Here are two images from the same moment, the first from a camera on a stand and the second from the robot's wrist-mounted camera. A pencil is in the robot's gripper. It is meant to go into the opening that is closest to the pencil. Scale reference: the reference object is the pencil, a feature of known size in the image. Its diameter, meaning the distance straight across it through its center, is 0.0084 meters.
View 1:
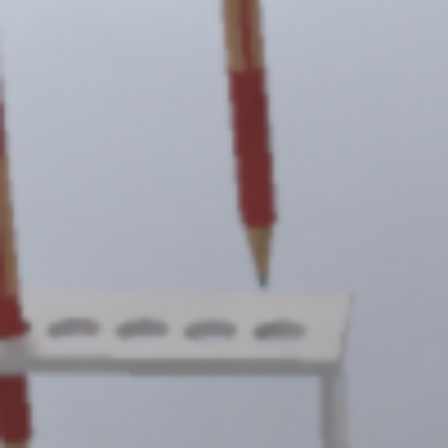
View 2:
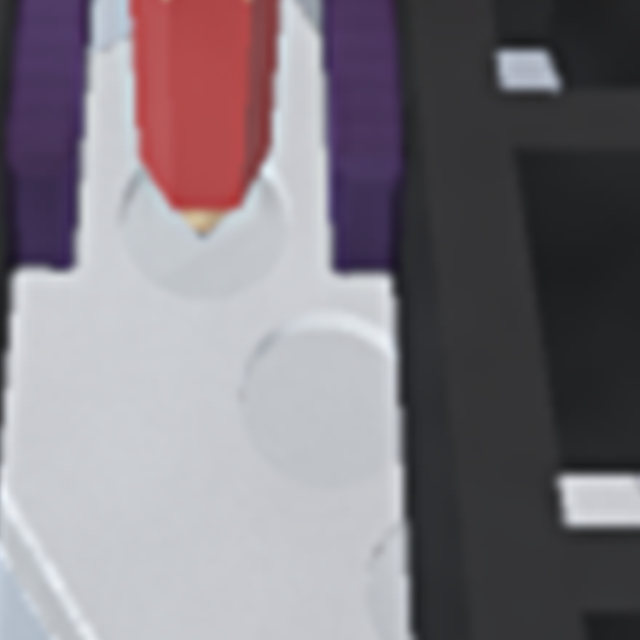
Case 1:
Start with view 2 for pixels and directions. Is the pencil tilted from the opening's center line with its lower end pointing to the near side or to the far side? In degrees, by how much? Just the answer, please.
1.4° to the far side
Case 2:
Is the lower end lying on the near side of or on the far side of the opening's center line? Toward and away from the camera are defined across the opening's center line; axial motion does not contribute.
Near side
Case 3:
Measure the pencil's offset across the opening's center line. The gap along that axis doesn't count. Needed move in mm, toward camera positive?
-4 mm
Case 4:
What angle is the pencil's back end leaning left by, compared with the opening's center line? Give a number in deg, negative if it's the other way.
-1.1
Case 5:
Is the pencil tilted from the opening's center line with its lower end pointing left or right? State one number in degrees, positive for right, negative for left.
-1.1
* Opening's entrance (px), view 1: (279, 332)
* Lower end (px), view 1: (263, 289)
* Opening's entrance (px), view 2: (205, 216)
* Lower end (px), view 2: (203, 231)
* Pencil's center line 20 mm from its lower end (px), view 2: (204, 136)
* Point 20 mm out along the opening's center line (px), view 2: (200, 118)
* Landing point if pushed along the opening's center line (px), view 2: (205, 273)
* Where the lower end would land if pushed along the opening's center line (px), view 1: (265, 327)
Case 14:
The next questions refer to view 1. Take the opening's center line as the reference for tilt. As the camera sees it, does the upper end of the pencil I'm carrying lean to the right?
No
